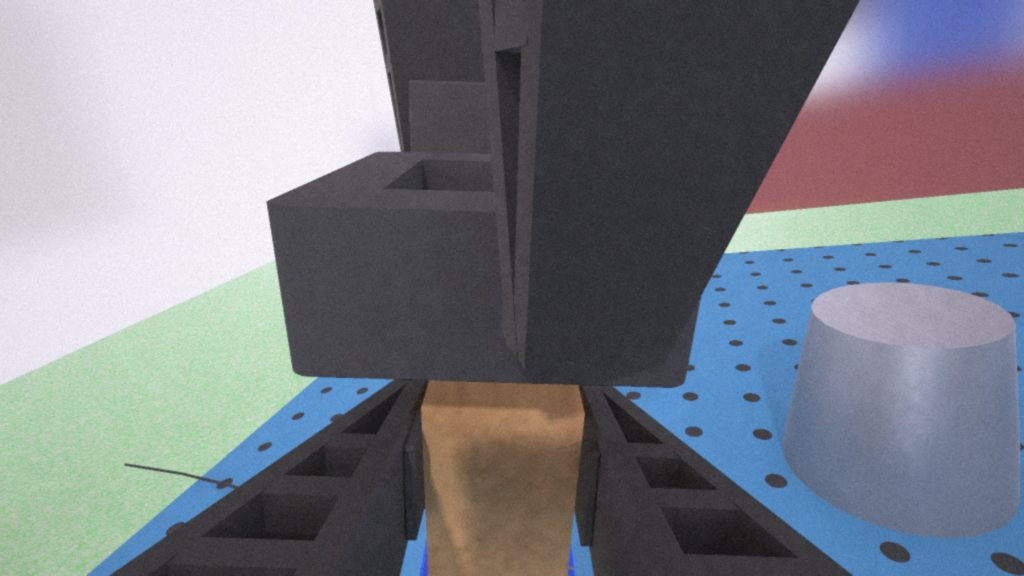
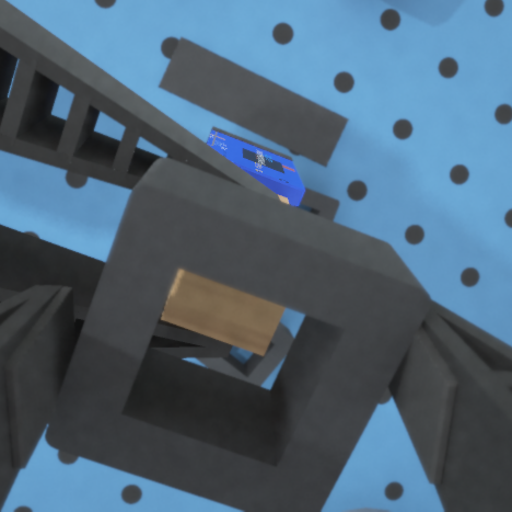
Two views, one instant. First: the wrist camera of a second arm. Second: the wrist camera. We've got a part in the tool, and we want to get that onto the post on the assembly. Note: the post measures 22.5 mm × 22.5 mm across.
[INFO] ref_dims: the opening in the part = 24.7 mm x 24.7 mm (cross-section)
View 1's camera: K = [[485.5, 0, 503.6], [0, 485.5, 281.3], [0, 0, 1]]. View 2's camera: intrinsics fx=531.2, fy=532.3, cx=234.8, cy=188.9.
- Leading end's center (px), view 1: (494, 301)
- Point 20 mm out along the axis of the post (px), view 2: (230, 344)

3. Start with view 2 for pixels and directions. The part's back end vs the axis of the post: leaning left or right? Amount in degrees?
0°
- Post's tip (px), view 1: (504, 367)
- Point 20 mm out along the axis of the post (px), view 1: (508, 247)
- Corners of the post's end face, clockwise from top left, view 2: (199, 221), (307, 261), (263, 356), (160, 319)
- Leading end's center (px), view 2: (232, 310)
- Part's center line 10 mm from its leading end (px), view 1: (495, 237)

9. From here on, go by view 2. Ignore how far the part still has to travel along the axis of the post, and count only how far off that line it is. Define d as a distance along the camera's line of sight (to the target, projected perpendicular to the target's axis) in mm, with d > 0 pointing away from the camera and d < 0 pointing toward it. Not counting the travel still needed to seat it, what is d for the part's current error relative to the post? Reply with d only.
-1.8
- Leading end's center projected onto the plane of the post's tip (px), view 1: (493, 369)
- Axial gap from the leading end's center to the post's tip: 11.7 mm

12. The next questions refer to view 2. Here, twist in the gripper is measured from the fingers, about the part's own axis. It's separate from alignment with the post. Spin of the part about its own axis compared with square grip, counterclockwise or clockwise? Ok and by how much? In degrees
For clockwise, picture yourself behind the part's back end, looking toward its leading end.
20° clockwise
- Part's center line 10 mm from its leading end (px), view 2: (231, 340)
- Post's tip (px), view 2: (232, 290)
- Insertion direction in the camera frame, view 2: [0.01, -0.25, 0.97]
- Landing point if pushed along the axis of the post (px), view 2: (233, 282)

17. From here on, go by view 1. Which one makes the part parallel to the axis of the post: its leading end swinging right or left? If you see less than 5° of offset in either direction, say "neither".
neither
